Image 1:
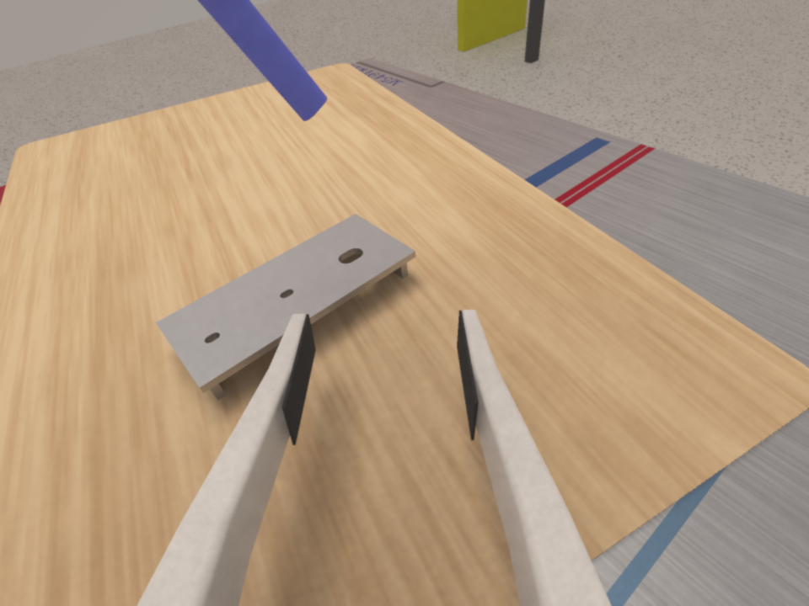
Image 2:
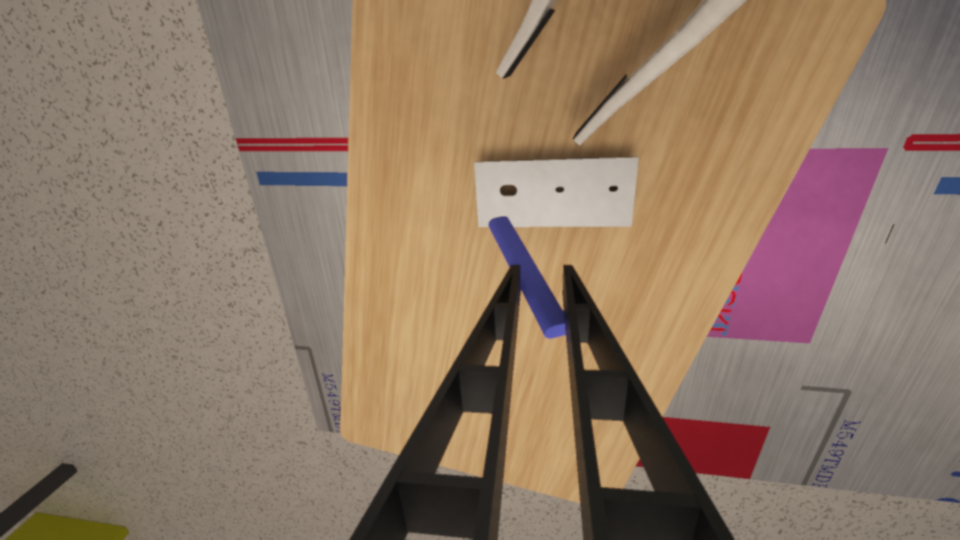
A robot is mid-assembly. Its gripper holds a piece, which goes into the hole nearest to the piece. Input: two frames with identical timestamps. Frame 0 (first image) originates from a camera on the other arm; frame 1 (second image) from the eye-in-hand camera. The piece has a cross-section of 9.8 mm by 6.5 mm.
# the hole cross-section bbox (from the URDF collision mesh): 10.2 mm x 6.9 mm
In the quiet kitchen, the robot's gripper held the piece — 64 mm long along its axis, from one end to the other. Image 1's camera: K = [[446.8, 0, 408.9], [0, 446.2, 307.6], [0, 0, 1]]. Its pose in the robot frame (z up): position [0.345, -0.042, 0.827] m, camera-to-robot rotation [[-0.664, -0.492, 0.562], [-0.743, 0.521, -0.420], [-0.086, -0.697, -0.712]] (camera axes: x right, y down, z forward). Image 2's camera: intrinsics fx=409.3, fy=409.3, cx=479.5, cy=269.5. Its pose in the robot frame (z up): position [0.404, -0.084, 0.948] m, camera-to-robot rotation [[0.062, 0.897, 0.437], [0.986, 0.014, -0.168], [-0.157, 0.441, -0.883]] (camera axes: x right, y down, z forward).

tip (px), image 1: [315, 109]
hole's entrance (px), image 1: [350, 255]
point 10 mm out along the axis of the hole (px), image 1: [345, 234]
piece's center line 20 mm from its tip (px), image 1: [262, 46]
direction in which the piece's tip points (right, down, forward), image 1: [0.55, 0.54, 0.64]
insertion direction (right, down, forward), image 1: [0.09, 0.70, 0.71]
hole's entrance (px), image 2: [508, 190]
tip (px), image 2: [498, 222]
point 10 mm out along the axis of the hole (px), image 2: [506, 195]
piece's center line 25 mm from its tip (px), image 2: [517, 257]
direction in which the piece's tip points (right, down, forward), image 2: [-0.27, -0.64, 0.72]
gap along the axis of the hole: 55.5 mm
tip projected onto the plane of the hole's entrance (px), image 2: [510, 188]
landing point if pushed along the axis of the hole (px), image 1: [350, 258]
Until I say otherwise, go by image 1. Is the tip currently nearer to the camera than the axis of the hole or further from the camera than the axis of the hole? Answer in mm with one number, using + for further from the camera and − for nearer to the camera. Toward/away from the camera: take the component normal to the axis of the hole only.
-1.3
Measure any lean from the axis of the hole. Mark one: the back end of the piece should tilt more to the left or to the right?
right
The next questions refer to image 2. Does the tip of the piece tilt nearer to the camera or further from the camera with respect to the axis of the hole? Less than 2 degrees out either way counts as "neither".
nearer
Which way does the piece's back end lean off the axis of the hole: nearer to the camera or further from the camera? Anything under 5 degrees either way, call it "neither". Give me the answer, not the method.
further
